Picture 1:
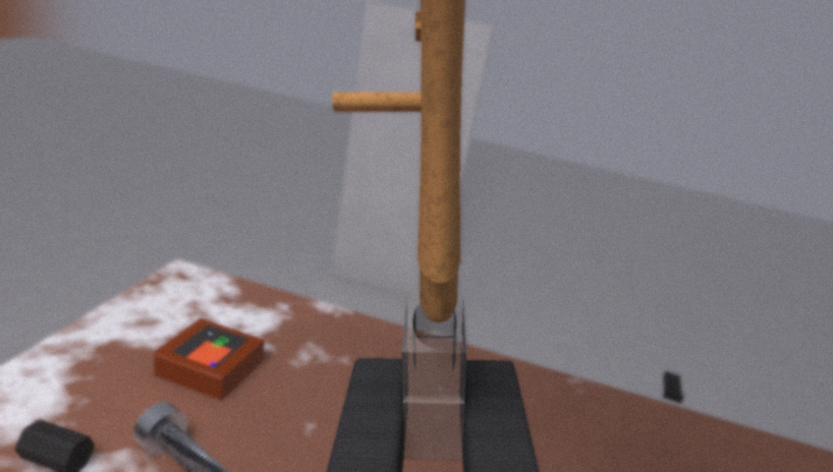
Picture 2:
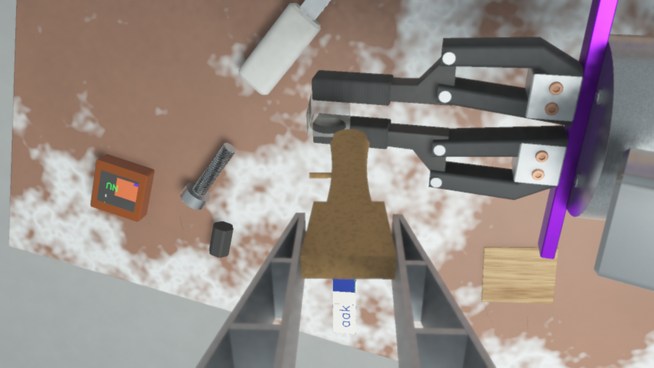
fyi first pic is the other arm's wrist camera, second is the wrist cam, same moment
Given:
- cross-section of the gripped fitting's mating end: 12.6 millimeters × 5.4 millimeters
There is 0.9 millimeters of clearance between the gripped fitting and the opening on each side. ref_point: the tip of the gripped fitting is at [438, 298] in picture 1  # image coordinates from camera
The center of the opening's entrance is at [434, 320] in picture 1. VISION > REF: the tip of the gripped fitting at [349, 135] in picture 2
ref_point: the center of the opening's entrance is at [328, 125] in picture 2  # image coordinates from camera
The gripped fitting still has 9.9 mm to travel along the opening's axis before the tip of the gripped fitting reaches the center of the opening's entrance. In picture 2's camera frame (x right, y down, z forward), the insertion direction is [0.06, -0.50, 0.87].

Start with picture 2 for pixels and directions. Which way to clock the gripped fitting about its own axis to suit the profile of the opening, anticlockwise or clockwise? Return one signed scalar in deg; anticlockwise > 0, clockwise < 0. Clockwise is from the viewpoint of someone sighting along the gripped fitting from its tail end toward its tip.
-1
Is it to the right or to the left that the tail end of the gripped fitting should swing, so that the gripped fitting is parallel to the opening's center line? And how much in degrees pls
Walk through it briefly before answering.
Tip at [349, 135]
50 mm back along its center line: [348, 206]
If it were straight, that would be at [346, 205]
The difference has a component of 2.1 px to the right
At about 3.36 px/mm, that's 2.1 / 3.36 = 0.6 mm
Its tail end leans asin(0.6 / 50) = 1° that way, so its tip points to the left
=> 1° left
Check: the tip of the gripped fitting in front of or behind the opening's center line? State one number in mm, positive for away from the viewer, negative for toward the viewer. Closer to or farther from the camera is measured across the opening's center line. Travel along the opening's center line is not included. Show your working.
Picture 2: tip at [349, 135], opening at [328, 125]
Picture 1: tip at [438, 298], opening at [434, 320]
Let g be the gap along the axis, d the offset away from picture 2's camera, and s the offset to the right in picture 2
s ≈ 8.7 mm
In picture 2 it looks 2.6 mm out along the axis: 0.41 g + 0.91 d - 0.05 s = 2.6
In picture 1 it looks 3.1 mm out along the axis: 0.82 g + 0.04 d - 0.57 s = 3.1
Solving: g = 9.9 mm, d = -1.1 mm
=> -1.1
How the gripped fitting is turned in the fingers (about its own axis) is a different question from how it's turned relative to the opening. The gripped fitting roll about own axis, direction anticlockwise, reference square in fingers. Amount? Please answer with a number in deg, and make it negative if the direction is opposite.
1
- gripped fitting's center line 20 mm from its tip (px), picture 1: [440, 165]
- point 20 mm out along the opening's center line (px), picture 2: [325, 147]
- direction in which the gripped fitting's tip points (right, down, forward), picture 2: [0.05, -0.50, 0.87]
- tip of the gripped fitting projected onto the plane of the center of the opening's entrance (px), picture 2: [350, 124]
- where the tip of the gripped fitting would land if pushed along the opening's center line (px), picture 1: [437, 354]
